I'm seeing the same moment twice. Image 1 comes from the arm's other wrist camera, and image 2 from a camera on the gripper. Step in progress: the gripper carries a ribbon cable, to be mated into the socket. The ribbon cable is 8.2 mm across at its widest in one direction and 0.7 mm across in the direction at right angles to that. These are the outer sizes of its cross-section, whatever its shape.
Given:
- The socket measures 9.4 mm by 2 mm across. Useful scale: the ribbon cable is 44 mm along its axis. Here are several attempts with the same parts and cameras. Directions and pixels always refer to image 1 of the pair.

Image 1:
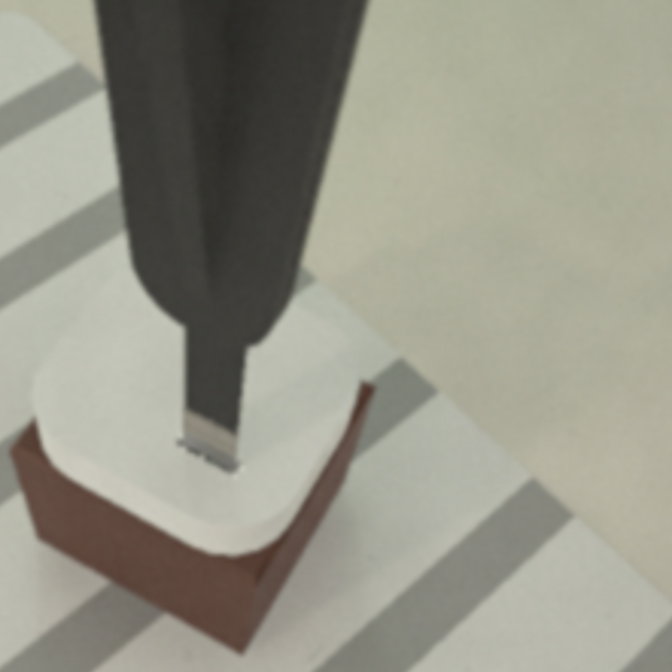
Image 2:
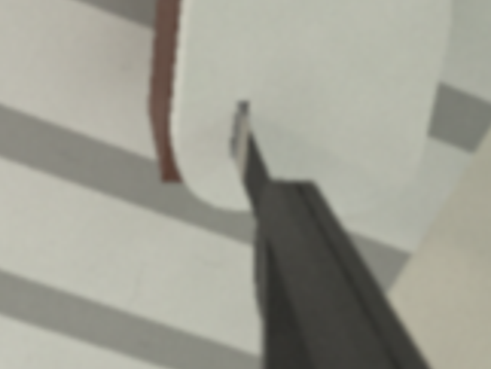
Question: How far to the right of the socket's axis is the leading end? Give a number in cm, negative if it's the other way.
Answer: -0.01
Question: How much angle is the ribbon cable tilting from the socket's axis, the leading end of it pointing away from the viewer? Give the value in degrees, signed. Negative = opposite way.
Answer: 0.1
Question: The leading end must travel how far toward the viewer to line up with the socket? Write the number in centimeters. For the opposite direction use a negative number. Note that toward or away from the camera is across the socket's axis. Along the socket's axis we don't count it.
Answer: -0.05
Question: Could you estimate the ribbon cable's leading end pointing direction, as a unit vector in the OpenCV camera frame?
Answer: [-0.06, 0.45, 0.89]

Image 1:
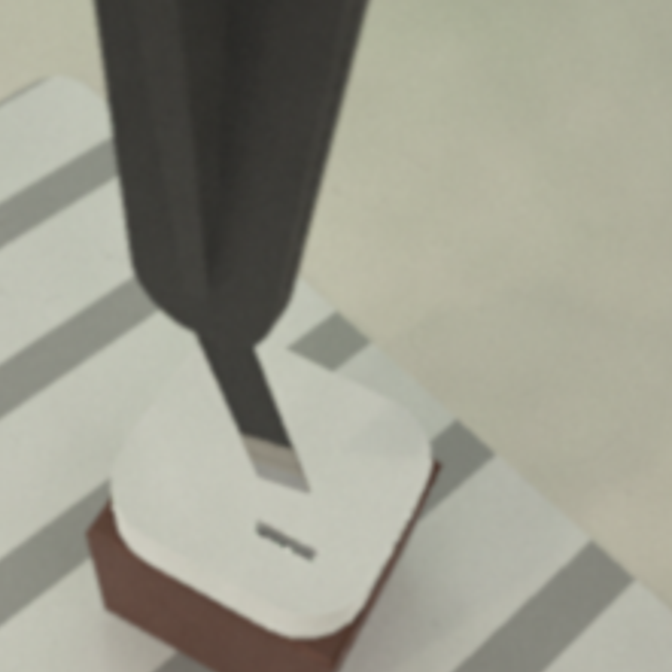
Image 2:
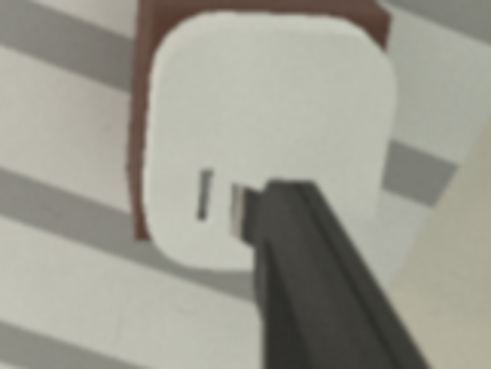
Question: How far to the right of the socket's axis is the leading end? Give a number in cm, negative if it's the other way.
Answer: -0.16
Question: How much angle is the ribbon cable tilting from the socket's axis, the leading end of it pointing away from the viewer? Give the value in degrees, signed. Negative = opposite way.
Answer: -6.5
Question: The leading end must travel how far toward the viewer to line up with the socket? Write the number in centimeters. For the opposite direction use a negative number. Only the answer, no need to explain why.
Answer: 0.36
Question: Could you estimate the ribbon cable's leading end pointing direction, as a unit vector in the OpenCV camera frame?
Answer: [0.27, 0.59, 0.76]

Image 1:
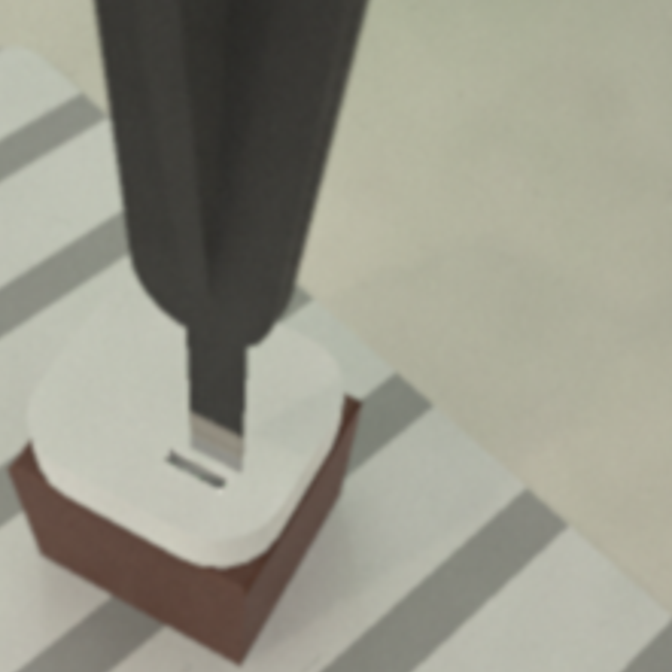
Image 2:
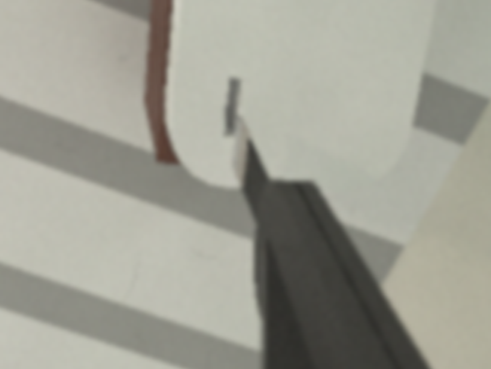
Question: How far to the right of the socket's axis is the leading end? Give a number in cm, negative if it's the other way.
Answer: 0.29
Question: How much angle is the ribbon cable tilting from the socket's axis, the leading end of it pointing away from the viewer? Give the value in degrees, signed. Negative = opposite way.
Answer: 0.0
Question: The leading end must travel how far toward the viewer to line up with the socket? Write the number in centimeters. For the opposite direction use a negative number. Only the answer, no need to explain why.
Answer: -0.16
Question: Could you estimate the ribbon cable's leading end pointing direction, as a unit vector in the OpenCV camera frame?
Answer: [-0.02, 0.47, 0.88]
